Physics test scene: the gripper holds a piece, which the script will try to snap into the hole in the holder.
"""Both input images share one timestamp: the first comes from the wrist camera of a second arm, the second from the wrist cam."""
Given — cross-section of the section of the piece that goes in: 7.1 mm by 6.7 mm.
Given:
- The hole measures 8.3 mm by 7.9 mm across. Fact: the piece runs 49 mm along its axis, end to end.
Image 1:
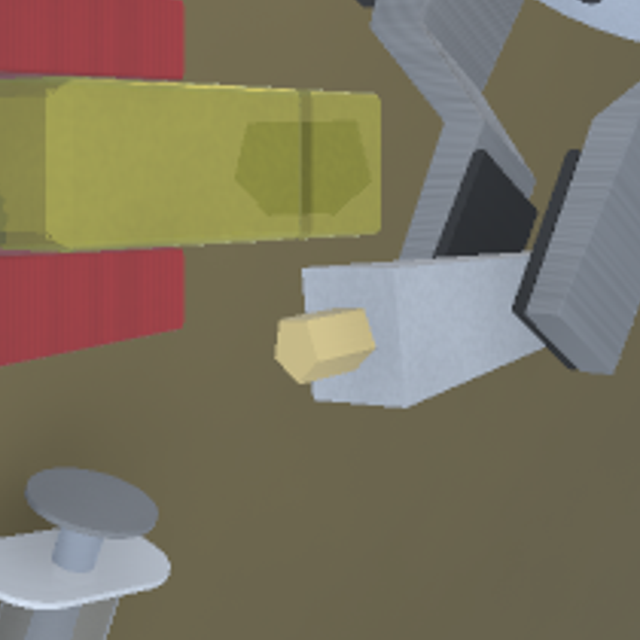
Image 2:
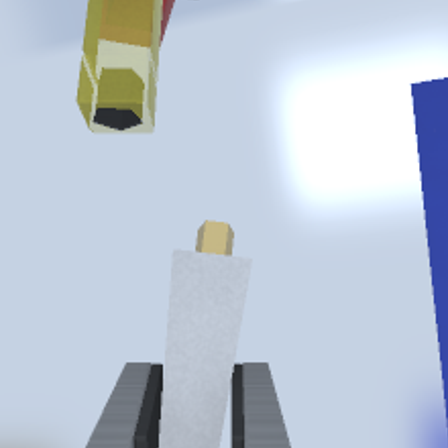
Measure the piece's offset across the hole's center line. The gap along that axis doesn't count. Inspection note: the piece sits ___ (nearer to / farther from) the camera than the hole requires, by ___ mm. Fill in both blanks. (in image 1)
Farther from, 19.1 mm

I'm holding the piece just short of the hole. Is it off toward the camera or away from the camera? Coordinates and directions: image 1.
It's off away from the camera.

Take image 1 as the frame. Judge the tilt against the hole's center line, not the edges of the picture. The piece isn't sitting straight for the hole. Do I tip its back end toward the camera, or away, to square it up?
Away

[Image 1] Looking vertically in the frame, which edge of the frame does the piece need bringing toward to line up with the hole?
The top edge

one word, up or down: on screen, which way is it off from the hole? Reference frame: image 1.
down

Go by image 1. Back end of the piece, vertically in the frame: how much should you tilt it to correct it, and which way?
4°, down
